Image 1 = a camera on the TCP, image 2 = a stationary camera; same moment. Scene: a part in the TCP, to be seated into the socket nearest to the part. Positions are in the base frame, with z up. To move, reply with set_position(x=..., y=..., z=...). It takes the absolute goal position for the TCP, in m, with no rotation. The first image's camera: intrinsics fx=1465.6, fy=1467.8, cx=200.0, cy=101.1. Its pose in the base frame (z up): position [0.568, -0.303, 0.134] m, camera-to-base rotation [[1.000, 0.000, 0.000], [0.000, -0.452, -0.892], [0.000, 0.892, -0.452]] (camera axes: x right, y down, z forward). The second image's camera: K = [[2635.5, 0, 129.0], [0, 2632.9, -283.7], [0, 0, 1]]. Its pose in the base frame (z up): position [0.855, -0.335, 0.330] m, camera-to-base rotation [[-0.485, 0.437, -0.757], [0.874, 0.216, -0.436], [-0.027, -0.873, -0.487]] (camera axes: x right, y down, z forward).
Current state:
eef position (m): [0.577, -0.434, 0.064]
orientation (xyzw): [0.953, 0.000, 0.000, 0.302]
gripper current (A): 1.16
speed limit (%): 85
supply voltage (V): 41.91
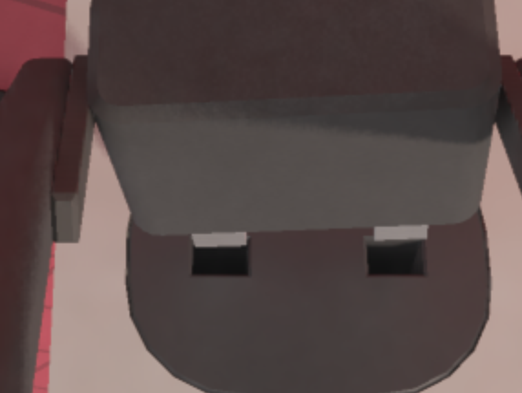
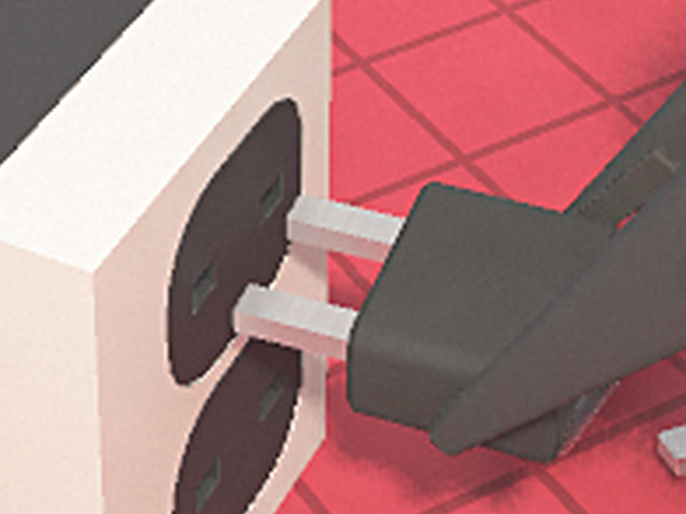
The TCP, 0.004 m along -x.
set_position(x=0.573, y=-0.434, z=0.064)
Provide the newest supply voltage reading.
41.91 V
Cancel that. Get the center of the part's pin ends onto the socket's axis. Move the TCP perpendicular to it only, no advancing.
set_position(x=0.577, y=-0.434, z=0.066)
